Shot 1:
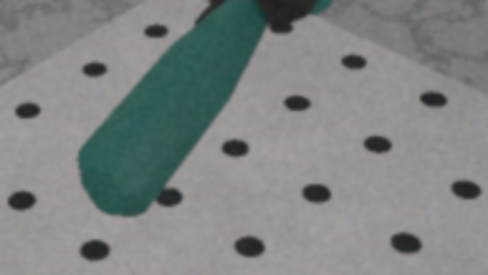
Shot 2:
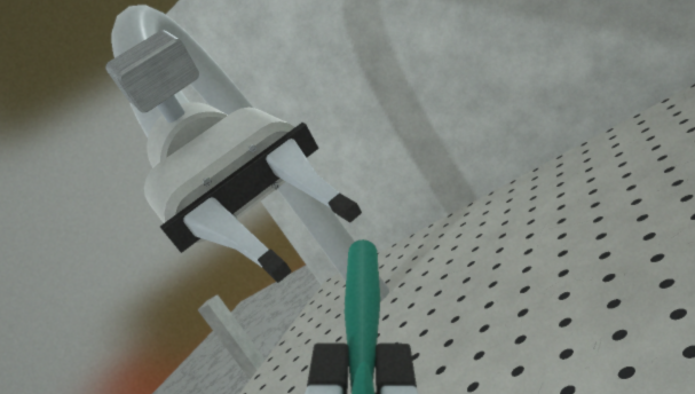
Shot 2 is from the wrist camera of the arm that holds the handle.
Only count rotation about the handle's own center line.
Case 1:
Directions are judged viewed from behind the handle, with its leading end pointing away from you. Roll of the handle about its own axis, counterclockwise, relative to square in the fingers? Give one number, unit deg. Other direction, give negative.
-3
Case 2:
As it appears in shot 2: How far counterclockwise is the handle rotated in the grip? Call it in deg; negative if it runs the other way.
-3
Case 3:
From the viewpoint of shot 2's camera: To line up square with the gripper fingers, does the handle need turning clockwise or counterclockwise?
Counterclockwise
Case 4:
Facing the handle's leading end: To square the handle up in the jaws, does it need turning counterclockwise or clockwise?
Clockwise
